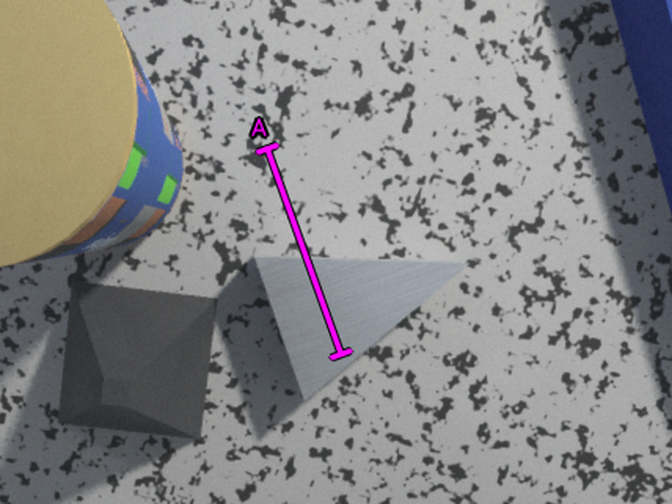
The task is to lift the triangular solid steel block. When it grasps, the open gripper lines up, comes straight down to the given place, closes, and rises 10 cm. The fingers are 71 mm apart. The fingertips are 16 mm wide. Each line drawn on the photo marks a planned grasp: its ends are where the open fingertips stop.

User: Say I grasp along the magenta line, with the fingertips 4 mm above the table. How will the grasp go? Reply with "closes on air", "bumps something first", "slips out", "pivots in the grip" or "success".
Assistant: bumps something first
